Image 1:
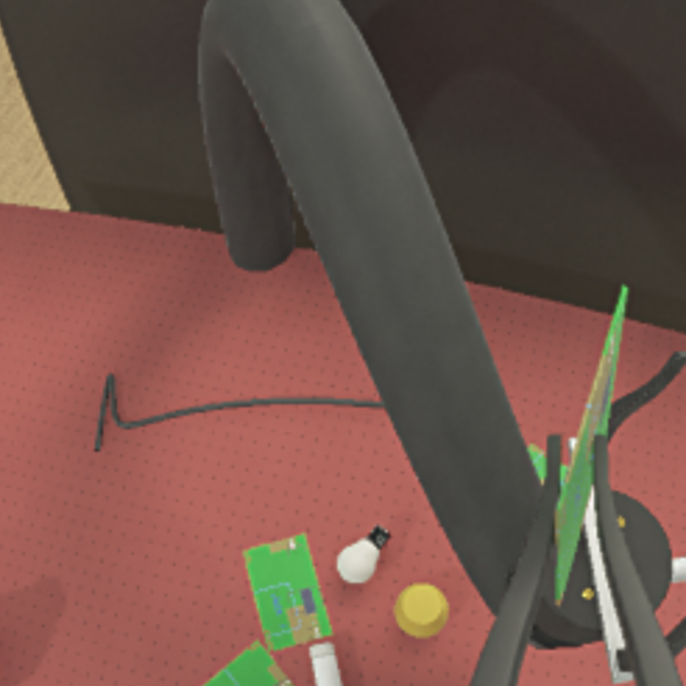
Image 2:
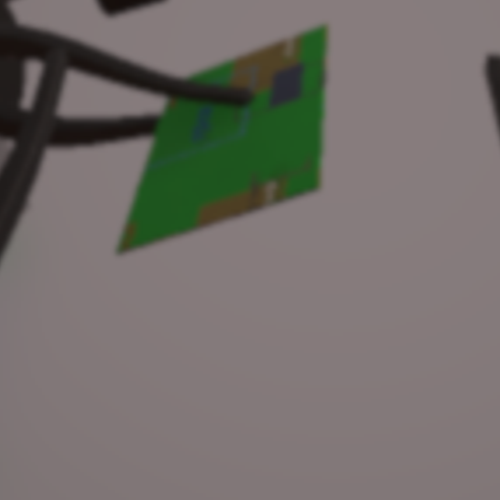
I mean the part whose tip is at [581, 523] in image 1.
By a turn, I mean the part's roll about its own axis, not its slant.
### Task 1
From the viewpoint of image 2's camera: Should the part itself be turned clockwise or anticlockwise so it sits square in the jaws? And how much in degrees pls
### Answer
15° clockwise
